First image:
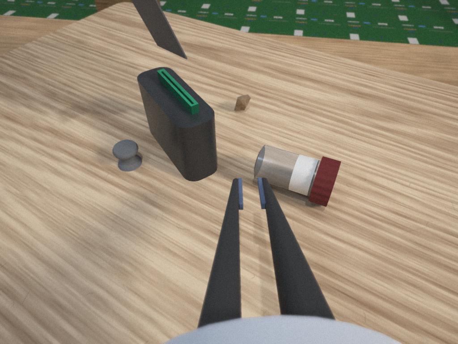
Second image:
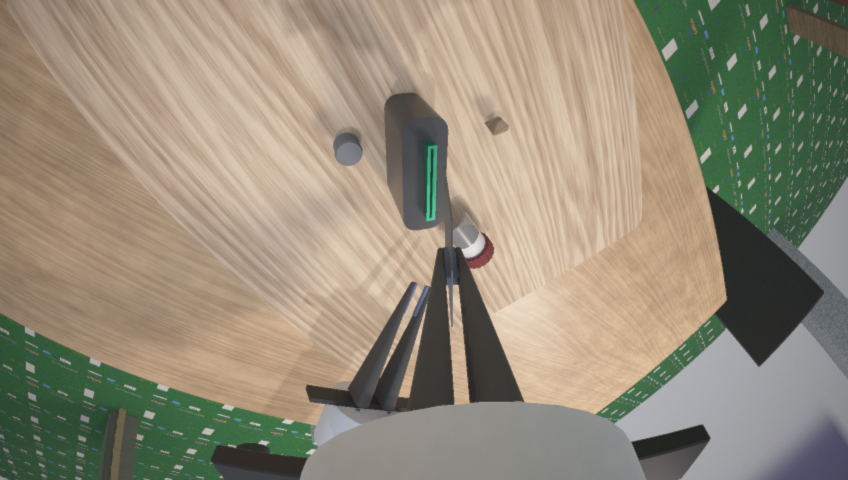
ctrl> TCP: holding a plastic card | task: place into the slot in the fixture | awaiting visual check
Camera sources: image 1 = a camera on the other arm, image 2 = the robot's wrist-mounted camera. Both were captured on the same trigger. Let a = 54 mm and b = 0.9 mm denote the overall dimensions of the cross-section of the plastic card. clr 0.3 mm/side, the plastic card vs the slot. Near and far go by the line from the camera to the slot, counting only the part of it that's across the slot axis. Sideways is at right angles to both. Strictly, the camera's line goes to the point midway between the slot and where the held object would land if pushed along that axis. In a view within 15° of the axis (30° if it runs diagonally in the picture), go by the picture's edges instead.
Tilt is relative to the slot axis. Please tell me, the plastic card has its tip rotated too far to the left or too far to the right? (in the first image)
Too far to the right.
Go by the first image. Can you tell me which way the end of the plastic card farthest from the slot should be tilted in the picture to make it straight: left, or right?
Right
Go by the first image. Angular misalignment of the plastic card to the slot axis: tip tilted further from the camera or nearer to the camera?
nearer
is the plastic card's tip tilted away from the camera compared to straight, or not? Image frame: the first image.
no
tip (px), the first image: (171, 51)
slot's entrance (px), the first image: (176, 86)
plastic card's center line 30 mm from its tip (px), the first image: (148, 10)
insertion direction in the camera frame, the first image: [0.01, 0.68, 0.73]
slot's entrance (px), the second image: (431, 185)
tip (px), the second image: (445, 206)
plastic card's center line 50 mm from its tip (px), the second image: (448, 241)
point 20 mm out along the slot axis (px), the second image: (441, 200)
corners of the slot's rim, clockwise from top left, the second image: (431, 150), (433, 150), (431, 216), (429, 217)
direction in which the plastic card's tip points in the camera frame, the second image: [0.01, -0.43, 0.90]
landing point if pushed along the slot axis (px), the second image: (431, 185)
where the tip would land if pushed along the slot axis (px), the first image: (176, 86)
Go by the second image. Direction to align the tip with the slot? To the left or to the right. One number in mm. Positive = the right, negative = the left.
0
